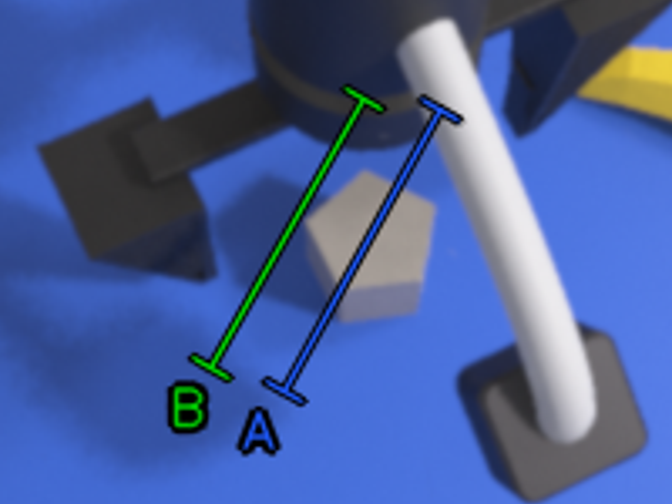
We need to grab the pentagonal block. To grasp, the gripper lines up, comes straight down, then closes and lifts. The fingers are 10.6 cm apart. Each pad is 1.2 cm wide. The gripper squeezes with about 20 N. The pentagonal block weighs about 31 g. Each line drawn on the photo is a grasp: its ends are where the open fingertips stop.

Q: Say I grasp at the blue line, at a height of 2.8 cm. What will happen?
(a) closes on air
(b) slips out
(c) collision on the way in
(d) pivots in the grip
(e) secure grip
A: e
